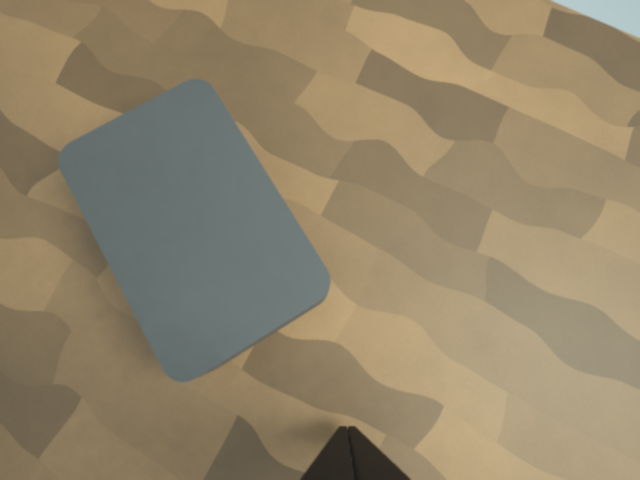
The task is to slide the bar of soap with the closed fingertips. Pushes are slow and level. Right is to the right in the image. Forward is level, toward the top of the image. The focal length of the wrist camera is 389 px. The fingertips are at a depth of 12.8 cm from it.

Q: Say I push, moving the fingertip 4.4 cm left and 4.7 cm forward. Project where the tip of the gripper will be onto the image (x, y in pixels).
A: [220, 295]

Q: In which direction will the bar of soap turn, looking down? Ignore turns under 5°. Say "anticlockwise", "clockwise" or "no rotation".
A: clockwise

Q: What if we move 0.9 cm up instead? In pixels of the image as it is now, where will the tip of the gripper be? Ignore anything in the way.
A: [348, 448]

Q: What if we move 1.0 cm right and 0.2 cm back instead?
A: [377, 446]

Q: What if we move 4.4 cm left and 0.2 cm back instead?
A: [211, 446]
